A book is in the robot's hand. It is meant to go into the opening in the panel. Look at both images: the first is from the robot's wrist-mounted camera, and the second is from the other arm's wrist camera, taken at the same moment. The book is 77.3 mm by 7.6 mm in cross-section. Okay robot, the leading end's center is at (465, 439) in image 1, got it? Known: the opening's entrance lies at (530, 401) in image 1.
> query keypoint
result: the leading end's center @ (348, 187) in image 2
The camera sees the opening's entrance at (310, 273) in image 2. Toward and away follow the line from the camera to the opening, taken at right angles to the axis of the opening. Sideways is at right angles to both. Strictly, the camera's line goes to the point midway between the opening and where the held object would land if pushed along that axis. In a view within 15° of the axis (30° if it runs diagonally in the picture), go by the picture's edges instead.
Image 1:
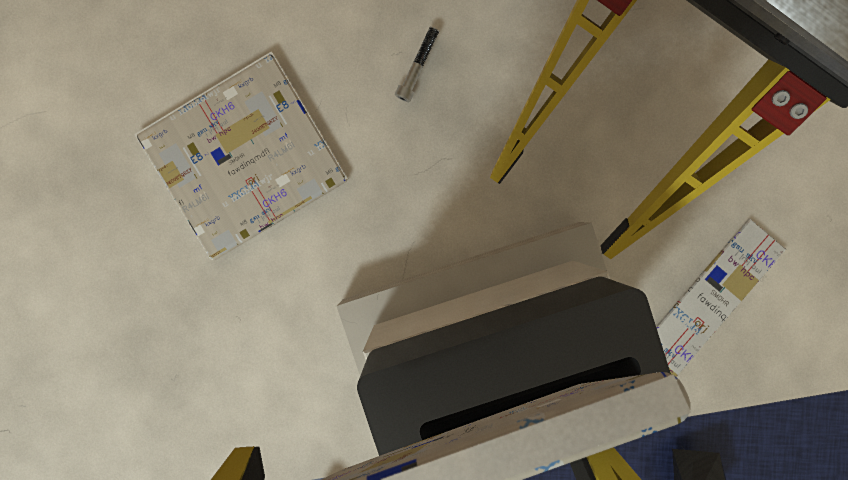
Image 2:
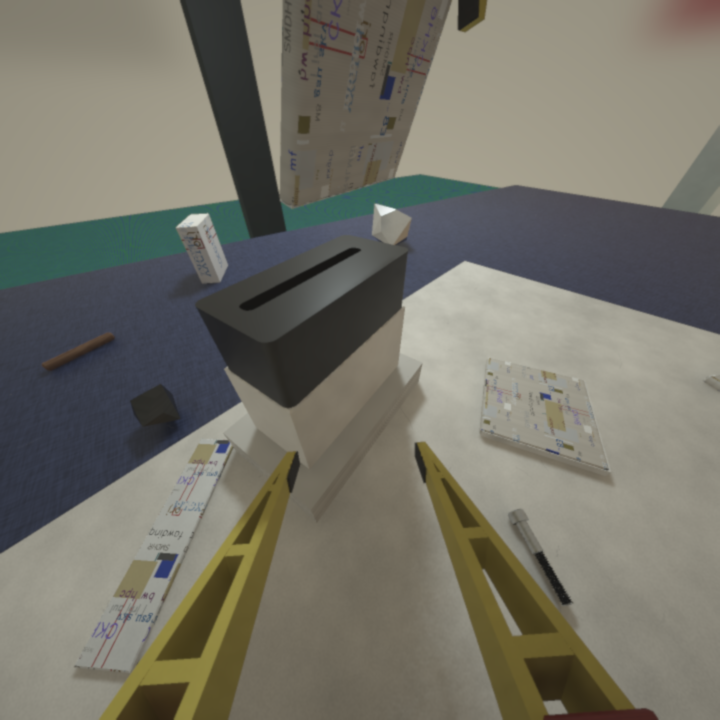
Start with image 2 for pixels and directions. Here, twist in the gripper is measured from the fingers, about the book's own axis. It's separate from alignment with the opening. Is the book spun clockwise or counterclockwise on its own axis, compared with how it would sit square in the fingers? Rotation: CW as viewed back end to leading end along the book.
Counterclockwise
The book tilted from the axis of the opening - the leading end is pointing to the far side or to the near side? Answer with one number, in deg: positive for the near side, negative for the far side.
-12
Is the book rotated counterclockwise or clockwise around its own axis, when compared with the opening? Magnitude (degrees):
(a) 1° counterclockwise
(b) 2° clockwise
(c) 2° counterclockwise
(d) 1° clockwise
c
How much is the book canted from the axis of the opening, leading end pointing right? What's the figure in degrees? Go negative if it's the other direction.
-15
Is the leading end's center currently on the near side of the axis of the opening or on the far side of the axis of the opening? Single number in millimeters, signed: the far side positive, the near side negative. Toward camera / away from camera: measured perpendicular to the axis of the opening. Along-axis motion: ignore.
+12.6
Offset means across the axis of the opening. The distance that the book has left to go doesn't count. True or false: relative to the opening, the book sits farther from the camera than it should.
True
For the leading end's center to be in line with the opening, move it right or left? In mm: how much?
20.9 mm left
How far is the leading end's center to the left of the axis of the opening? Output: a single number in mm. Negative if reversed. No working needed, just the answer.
-20.9
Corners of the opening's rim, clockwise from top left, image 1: (418, 424), (634, 354), (641, 377), (426, 447)
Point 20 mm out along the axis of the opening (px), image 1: (542, 422)
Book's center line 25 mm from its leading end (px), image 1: (460, 447)
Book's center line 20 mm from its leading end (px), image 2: (360, 128)
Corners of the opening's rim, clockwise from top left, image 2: (236, 305), (351, 246), (363, 249), (249, 312)
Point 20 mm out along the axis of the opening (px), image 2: (303, 228)
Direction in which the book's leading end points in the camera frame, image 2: [-0.26, 0.57, 0.78]
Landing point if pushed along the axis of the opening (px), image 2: (351, 260)
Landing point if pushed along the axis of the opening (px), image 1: (458, 403)
